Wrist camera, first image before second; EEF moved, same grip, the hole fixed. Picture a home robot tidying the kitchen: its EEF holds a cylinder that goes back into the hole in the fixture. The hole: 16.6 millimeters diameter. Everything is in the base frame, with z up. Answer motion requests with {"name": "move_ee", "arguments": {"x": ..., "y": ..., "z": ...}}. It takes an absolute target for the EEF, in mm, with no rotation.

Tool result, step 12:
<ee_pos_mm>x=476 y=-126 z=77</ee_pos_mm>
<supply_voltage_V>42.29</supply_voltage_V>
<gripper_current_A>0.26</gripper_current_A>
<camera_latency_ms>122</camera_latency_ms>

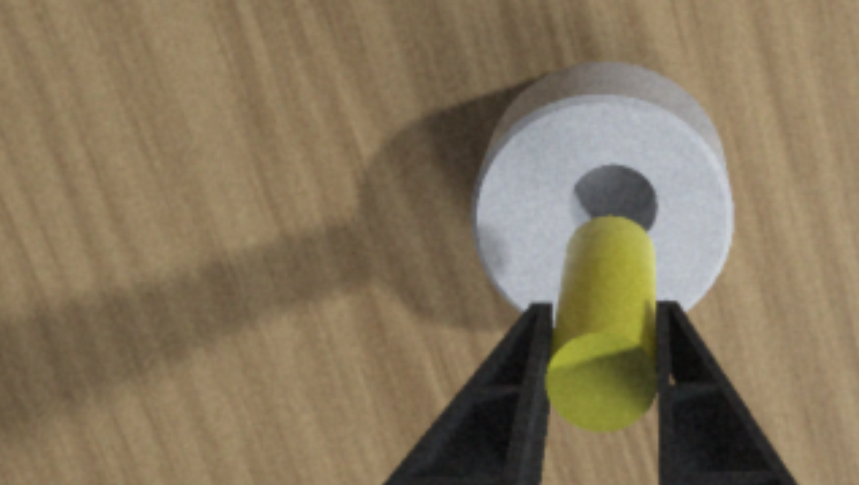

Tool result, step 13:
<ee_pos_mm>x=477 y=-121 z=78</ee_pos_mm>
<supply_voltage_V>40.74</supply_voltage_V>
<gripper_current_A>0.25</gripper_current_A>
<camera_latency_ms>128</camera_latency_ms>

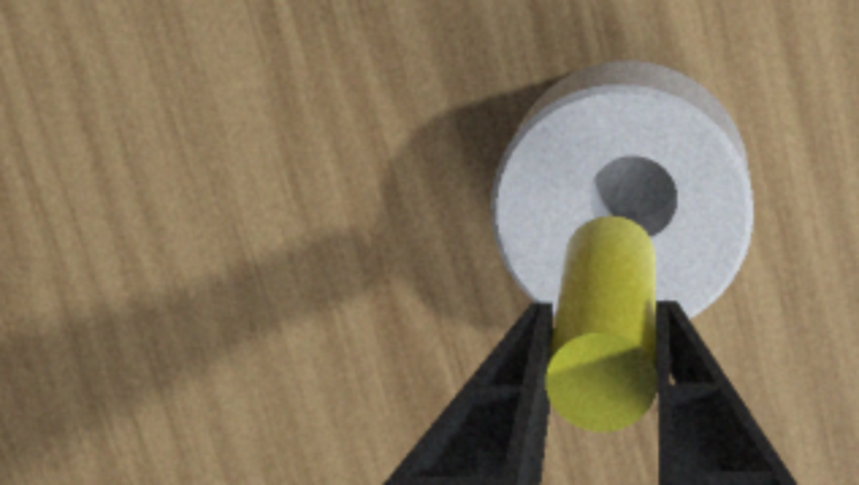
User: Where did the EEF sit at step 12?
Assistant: x=476 y=-126 z=77
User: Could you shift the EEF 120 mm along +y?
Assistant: {"name": "move_ee", "arguments": {"x": 477, "y": -1, "z": 78}}
